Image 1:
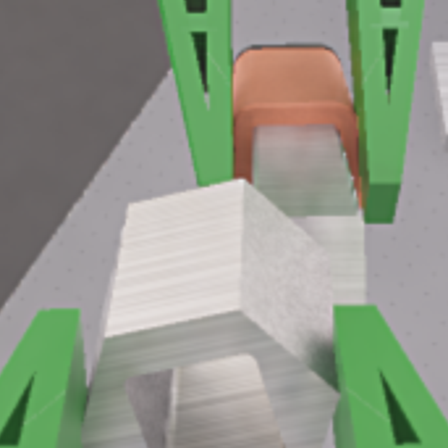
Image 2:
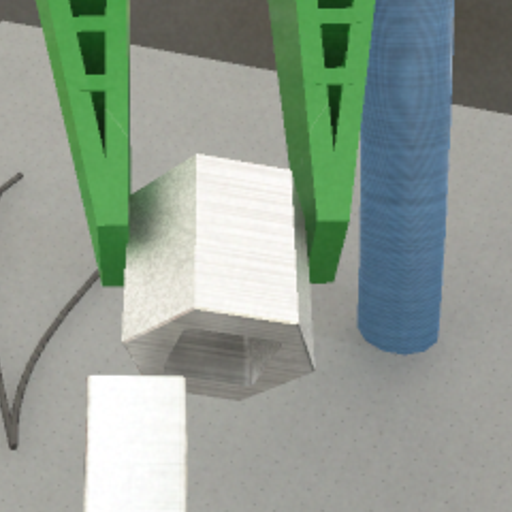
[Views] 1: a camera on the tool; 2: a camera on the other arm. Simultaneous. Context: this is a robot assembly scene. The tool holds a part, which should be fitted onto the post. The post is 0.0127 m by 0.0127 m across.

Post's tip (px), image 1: (309, 270)
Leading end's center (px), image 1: (215, 276)
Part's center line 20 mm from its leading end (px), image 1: (207, 392)
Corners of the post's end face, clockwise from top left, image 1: (252, 217), (364, 216), (366, 322), (255, 323)
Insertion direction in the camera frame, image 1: [0.10, -0.13, 0.99]
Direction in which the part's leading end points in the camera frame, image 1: [0.10, -0.36, 0.93]
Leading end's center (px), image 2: (219, 358)
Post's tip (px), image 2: (137, 387)
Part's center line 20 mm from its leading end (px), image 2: (218, 234)
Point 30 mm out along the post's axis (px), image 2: (140, 179)
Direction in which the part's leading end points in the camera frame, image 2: [-0.06, 0.85, -0.52]
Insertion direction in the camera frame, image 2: [-0.03, 0.95, -0.31]
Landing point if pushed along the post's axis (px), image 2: (219, 387)
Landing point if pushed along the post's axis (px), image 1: (216, 264)

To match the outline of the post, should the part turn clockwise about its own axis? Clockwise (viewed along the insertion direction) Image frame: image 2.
Yes

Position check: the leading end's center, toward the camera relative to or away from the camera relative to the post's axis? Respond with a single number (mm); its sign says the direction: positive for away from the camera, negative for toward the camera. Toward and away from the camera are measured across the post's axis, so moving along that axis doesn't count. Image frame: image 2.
-0.6

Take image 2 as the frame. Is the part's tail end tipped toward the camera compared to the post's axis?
No

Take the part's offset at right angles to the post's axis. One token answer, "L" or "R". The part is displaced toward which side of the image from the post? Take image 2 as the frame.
R
